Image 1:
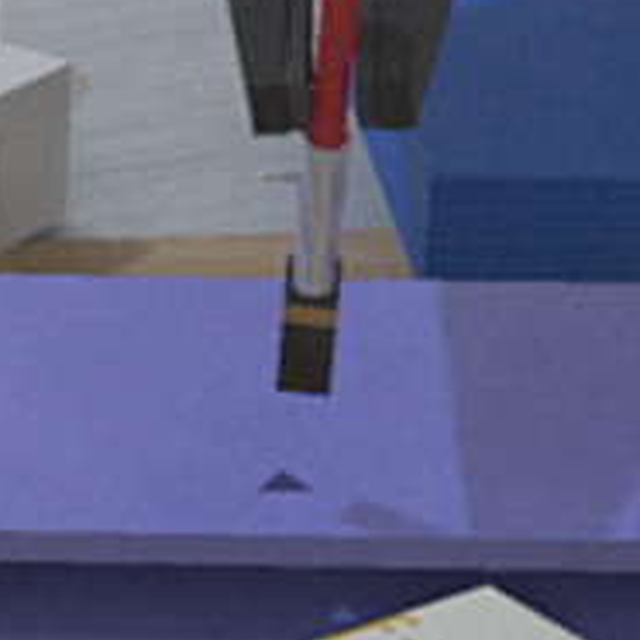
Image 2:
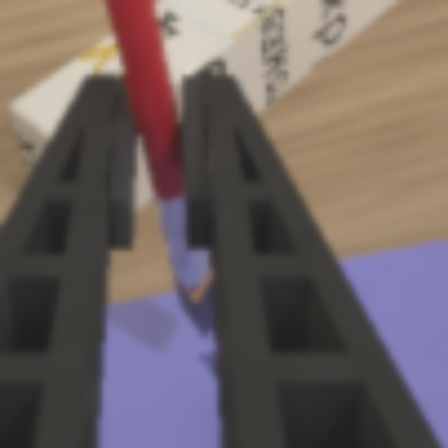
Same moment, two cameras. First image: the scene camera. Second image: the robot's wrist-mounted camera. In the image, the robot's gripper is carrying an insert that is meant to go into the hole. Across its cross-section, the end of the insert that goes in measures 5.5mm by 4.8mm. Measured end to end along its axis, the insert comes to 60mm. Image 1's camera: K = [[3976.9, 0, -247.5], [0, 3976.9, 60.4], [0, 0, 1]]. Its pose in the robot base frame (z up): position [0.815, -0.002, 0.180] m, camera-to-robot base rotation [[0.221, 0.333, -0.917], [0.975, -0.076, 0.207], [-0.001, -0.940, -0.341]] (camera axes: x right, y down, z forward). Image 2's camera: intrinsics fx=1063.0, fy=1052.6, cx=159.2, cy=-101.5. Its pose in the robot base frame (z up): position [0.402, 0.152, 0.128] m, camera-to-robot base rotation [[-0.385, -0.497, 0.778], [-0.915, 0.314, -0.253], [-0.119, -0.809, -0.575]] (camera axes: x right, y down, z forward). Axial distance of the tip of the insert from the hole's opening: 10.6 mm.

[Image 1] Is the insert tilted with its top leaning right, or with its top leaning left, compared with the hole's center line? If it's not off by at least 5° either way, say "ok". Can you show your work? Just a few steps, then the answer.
Tip at (303, 388)
30 mm back along its center line: (329, 108)
If it were straight, that would be at (317, 107)
The difference has a component of 12.2 px right
At about 10.37 px/mm, that's 12.2 / 10.37 = 1.2 mm
Its top leans asin(1.2 / 30) = 2° that way, so its tip points left
So: ok

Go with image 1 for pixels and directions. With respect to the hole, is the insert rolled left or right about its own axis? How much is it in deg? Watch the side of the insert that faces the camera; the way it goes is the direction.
8° left
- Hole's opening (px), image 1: (285, 484)
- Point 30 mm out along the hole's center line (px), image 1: (298, 208)
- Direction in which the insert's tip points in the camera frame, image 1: [-0.04, 0.94, 0.35]
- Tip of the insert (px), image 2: (204, 317)
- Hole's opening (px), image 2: (222, 363)
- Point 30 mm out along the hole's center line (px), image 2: (199, 211)
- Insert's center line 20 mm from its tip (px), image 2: (179, 211)
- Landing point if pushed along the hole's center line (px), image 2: (212, 366)
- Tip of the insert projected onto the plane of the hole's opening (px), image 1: (298, 483)

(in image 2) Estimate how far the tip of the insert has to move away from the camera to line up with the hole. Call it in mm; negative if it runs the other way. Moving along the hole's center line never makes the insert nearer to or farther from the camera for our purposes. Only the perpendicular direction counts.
0.2
